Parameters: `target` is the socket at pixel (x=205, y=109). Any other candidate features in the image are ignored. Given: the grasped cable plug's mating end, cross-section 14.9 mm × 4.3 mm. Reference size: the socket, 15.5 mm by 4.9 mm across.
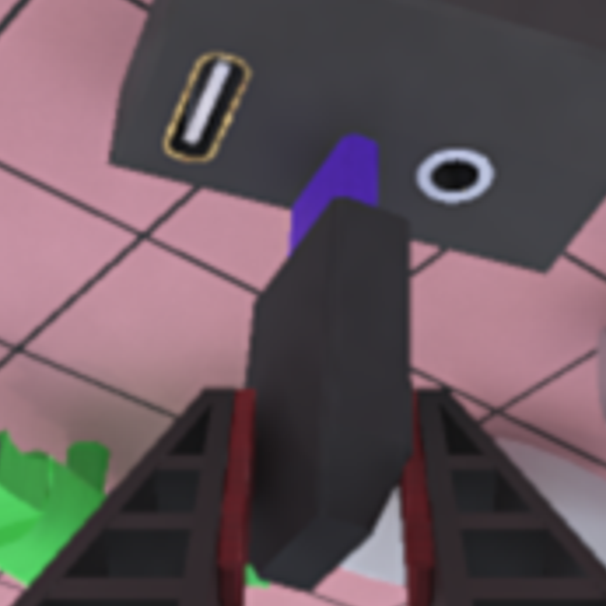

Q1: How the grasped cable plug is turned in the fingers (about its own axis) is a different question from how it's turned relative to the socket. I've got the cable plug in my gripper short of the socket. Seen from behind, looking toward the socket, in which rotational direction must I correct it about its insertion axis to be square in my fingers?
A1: Counter-clockwise

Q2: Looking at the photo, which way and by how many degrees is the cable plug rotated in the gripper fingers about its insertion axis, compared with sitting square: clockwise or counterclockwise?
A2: clockwise, 27°

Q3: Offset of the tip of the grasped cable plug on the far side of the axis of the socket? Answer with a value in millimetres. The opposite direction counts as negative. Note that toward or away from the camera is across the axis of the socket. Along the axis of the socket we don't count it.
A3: 8

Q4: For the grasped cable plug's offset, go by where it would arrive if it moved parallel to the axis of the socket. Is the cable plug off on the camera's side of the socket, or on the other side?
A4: the other side

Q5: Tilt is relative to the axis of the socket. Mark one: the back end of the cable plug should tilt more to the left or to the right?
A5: right

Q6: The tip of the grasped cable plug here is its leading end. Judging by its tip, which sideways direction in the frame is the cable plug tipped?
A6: Right

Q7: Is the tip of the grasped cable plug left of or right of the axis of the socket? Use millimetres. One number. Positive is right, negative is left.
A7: 14

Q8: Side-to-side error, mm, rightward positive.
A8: 14 mm

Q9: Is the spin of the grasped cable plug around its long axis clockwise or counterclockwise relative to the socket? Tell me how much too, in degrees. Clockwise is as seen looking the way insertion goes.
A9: 6° clockwise

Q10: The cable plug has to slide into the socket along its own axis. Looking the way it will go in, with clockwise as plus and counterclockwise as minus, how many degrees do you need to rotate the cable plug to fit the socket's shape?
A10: -6°

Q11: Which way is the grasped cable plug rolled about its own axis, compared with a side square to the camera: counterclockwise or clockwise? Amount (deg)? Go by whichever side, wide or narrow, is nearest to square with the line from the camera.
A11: 25° clockwise
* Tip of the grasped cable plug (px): (334, 179)
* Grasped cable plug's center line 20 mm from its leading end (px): (326, 327)
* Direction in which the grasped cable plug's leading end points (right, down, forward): [0.04, -0.67, 0.74]
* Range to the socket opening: 13.7 cm
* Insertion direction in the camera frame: [0.00, -0.68, 0.73]
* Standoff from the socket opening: 2 mm
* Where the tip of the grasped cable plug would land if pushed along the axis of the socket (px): (334, 165)
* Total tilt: 3°
